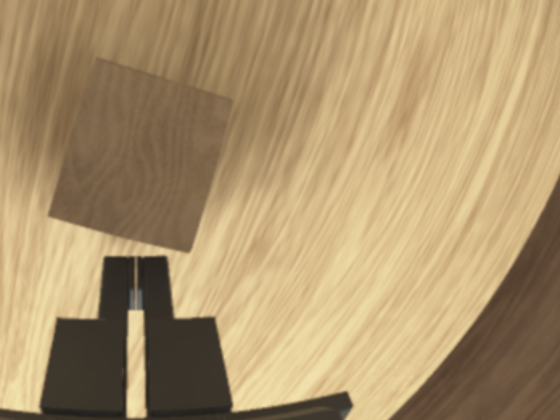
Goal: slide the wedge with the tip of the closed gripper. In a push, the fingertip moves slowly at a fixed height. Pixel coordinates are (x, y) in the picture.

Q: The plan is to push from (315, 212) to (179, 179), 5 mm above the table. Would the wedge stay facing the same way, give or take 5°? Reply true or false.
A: true
